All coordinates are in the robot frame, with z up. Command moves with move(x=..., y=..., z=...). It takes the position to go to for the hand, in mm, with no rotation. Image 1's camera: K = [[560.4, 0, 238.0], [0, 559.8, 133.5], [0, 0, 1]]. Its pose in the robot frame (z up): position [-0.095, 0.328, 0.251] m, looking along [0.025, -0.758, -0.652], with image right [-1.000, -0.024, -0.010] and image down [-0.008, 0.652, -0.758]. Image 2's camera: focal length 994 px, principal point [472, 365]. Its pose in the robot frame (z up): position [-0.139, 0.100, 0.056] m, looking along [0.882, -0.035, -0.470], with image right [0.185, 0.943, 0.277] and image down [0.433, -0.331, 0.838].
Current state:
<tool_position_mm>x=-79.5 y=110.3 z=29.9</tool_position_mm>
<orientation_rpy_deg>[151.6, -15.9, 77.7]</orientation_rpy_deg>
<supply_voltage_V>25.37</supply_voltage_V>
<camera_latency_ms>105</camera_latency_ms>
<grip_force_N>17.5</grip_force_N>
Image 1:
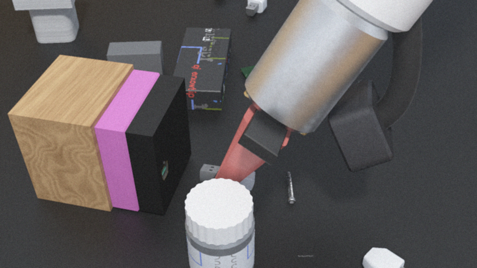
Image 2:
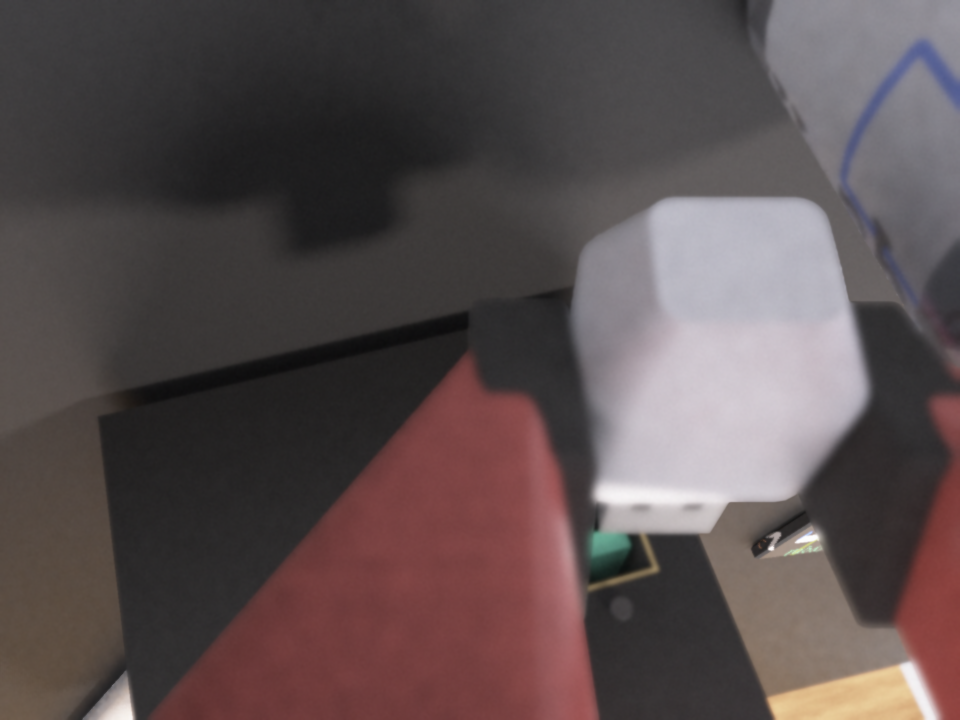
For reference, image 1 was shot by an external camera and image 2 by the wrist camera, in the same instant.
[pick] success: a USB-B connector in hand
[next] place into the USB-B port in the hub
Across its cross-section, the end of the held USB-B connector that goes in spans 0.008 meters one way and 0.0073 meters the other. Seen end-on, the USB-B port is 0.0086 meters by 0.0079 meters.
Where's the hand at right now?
x=-79.5 y=110.3 z=29.9
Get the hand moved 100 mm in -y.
move(x=-79.5, y=10.3, z=29.9)
